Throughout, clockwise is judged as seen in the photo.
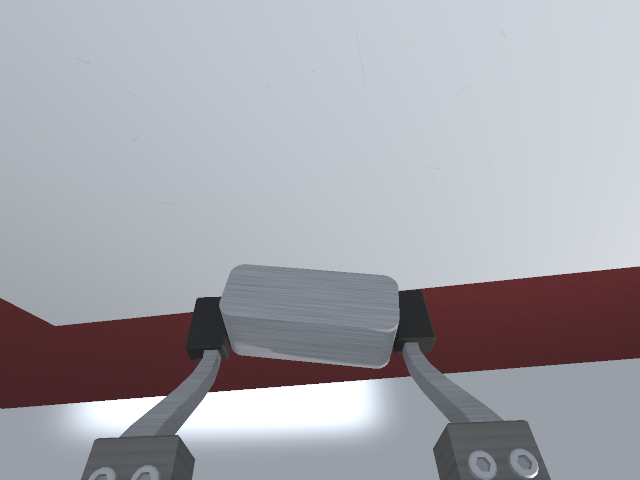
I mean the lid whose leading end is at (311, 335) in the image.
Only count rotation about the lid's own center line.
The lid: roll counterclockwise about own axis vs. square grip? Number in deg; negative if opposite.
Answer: -8
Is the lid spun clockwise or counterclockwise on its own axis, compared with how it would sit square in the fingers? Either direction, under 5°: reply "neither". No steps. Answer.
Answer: clockwise
